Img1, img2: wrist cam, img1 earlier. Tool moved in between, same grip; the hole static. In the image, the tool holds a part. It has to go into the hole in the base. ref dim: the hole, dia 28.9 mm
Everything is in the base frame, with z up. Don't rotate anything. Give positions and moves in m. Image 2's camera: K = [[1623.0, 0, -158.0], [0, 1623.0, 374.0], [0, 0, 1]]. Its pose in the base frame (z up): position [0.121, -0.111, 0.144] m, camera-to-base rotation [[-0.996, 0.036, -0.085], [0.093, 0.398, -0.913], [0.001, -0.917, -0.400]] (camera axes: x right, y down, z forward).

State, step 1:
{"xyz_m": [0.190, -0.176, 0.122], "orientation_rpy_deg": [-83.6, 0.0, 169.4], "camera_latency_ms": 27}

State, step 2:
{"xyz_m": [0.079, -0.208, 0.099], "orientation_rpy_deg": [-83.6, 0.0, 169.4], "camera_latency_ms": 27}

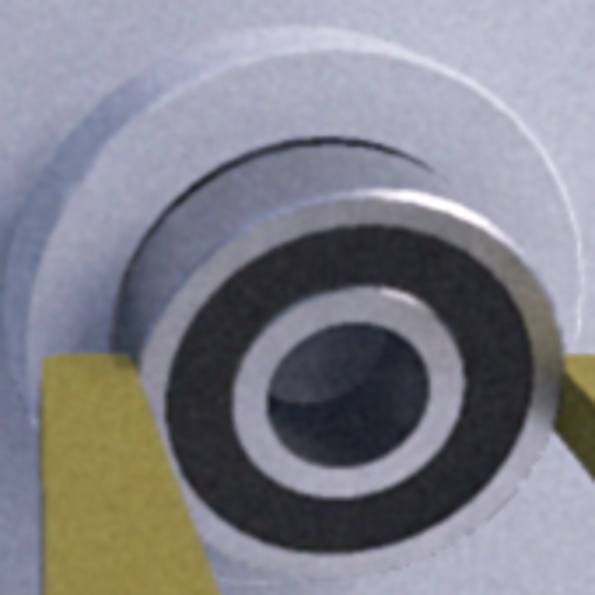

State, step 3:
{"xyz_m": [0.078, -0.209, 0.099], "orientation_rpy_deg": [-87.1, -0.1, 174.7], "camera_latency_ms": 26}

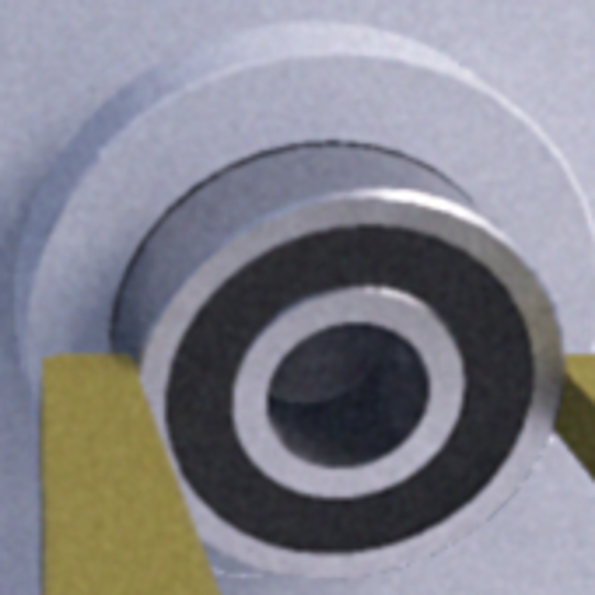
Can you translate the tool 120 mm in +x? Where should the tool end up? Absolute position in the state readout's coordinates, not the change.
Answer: [0.198, -0.209, 0.099]
